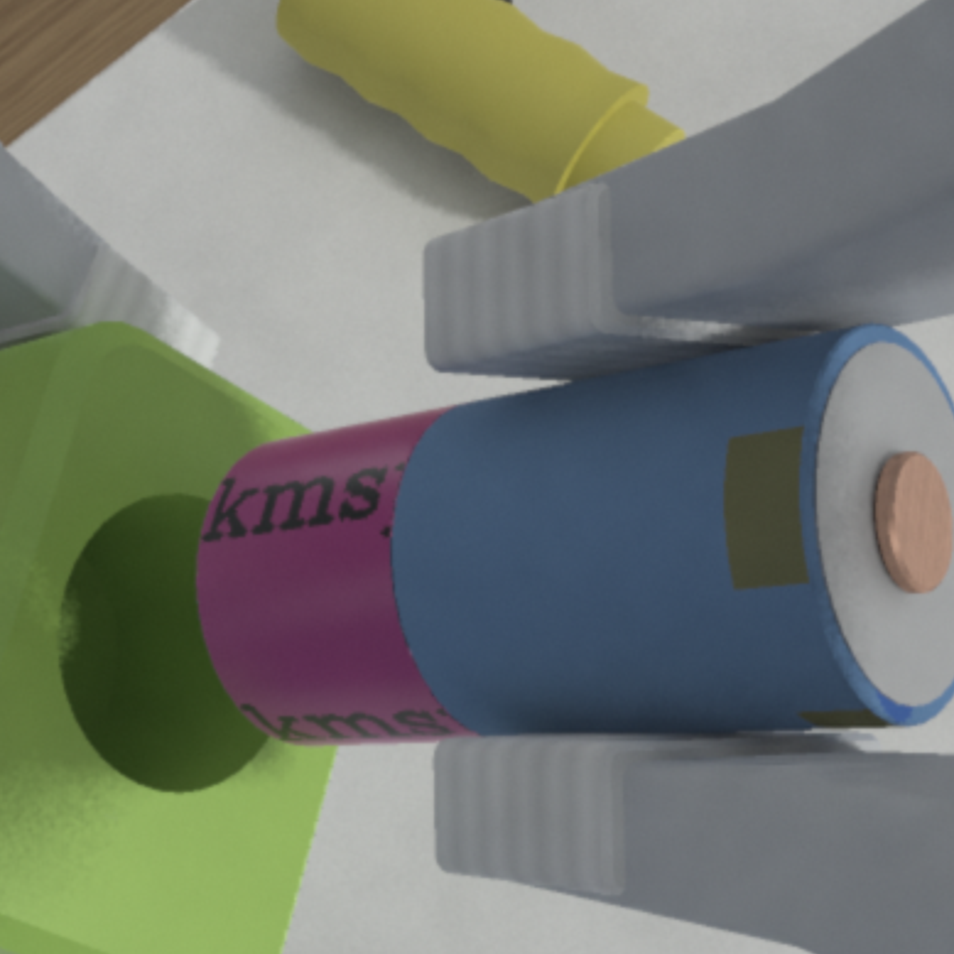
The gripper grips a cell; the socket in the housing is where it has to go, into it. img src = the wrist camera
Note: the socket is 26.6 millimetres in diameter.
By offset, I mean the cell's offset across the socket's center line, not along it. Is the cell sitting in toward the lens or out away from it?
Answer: out
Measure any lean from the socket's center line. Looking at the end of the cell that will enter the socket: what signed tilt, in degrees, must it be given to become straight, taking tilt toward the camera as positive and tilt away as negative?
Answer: -8.1°
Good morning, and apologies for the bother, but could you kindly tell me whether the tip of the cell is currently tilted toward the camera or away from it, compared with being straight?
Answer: Toward
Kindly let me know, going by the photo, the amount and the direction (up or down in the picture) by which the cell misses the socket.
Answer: Up, 3.8 mm
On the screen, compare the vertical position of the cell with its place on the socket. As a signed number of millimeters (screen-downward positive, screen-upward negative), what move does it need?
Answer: +3.8 mm
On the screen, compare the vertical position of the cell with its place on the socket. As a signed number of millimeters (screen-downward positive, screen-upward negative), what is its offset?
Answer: -3.8 mm
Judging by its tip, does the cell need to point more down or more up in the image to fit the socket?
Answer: up
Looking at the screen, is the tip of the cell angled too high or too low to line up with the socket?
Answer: Too low
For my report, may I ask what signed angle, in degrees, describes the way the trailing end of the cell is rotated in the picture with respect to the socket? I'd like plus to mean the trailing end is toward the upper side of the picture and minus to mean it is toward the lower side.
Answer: +2.1°
